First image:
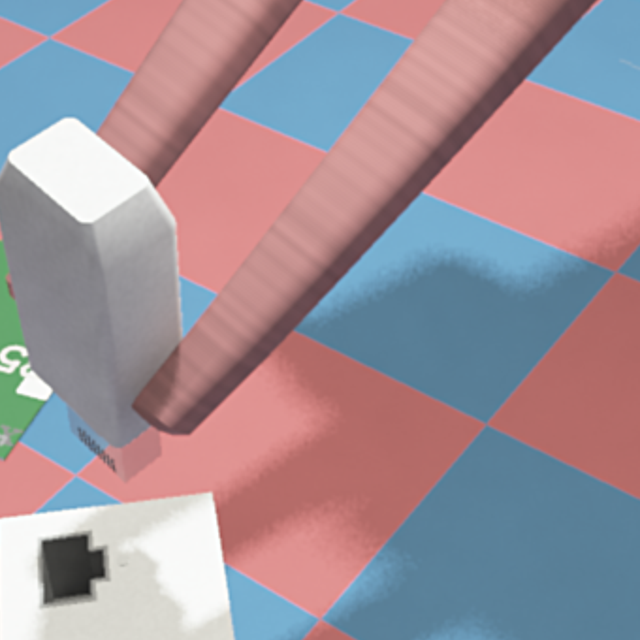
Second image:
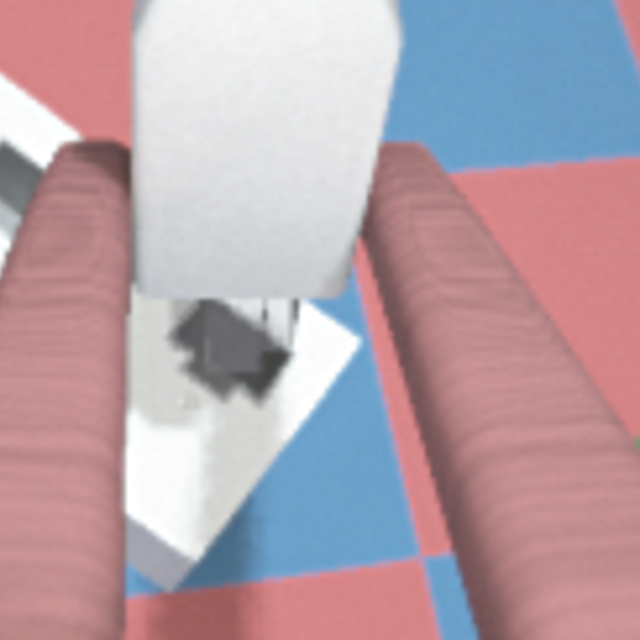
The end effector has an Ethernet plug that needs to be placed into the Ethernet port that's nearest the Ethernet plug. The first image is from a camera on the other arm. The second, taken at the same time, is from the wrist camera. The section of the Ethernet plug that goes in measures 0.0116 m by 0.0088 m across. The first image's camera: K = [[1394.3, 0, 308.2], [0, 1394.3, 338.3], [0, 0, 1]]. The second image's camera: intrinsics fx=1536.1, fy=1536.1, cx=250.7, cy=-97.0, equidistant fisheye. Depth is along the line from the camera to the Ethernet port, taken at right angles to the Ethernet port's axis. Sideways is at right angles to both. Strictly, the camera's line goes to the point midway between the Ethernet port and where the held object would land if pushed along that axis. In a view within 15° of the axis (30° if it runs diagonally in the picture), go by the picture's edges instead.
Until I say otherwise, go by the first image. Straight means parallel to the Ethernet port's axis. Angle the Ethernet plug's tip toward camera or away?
toward
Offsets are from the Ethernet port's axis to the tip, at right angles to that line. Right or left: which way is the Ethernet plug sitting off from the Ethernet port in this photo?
right
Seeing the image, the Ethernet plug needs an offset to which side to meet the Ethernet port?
The left
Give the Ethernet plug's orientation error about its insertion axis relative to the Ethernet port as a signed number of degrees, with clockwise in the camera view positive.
-36°
